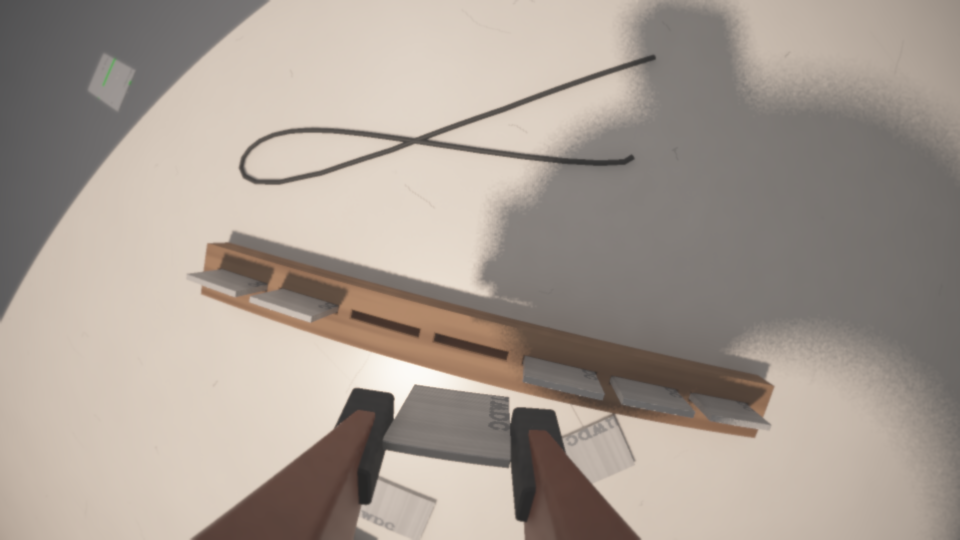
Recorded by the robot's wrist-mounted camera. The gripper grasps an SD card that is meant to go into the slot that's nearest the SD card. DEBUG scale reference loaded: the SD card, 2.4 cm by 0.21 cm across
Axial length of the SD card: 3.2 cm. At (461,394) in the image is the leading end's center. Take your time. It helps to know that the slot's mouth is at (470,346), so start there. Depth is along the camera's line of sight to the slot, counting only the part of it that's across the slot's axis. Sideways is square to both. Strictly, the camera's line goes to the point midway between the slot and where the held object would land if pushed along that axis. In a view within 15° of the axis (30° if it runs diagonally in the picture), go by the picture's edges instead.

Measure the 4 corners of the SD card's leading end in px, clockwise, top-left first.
(414,383), (509,396), (508,404), (413,391)
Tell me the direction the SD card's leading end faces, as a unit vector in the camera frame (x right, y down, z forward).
[0.05, -0.09, 0.99]
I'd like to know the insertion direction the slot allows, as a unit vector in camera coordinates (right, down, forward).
[0.11, -0.08, 0.99]
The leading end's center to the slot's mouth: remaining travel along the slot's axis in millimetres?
35.9 mm
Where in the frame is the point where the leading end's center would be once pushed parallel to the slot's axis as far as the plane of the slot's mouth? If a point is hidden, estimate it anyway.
(477,356)
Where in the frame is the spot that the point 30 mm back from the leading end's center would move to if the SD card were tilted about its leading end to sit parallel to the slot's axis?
(437,448)
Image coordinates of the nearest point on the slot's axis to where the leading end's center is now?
(452,382)
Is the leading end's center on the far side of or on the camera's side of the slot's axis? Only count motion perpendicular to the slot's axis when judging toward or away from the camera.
far side
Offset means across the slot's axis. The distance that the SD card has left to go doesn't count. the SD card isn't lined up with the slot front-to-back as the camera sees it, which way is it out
back, away from the camera
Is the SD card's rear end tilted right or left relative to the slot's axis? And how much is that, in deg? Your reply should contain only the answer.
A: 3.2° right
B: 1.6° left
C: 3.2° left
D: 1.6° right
A
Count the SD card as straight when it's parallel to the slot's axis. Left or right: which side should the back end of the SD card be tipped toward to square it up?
Left
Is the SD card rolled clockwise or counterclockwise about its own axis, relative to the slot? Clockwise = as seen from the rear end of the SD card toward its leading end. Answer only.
counterclockwise
